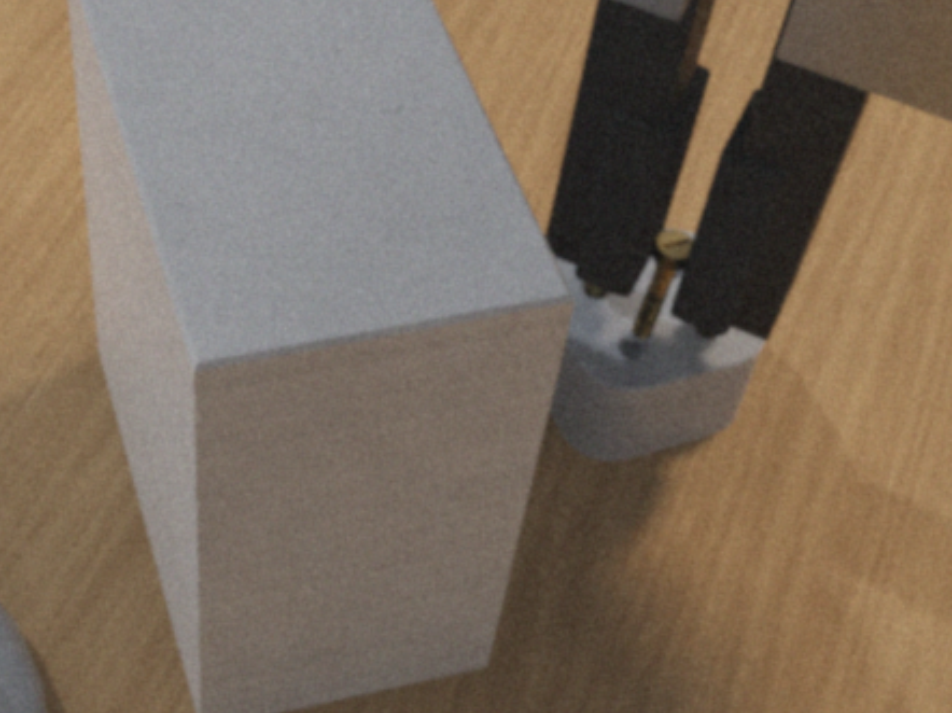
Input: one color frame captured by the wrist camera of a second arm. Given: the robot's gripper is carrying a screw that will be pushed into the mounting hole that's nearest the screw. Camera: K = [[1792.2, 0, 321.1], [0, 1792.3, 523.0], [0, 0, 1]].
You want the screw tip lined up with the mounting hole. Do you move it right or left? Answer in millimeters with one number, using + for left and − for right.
0.4
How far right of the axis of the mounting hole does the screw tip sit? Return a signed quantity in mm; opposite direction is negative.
0.4
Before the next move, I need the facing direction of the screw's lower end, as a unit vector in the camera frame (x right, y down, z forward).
[-0.10, 0.54, 0.83]
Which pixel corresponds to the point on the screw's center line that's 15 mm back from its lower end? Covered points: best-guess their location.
(669, 261)
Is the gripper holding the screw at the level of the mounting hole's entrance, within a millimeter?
Yes
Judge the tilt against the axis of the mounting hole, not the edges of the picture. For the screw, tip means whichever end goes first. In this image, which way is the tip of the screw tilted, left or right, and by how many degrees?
Left, 4 degrees
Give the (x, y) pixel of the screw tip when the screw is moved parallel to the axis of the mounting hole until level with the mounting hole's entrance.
(640, 333)
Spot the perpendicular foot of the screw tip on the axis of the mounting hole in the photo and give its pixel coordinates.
(633, 346)
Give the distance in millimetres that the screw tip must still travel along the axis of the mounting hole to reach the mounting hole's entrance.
0.2 mm
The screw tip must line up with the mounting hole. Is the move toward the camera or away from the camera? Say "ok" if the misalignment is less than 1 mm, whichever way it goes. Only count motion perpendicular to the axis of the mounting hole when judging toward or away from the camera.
Toward
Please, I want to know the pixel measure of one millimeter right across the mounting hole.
7.2
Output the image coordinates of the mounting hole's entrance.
(633, 347)
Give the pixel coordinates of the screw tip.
(641, 332)
